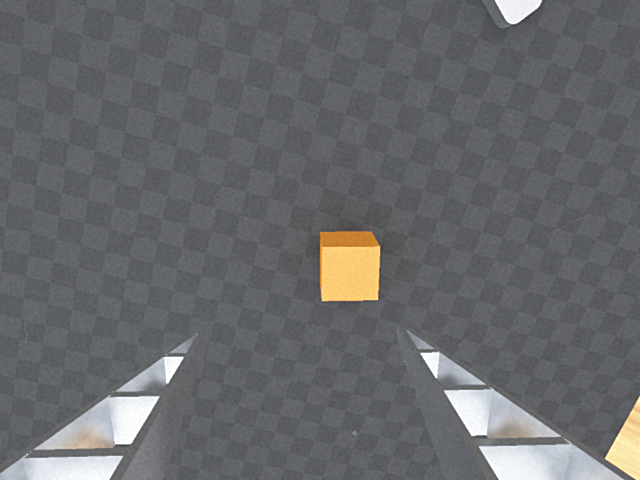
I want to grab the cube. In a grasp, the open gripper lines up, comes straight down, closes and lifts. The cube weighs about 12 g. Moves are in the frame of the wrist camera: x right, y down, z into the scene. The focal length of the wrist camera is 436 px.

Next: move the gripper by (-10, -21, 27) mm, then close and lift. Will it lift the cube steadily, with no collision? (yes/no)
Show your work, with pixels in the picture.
Open fingertips: (201, 271) and (363, 269)
Their height above the table: 13 mm
Way in: a finger hits the cube at (366, 273).
Answer: no
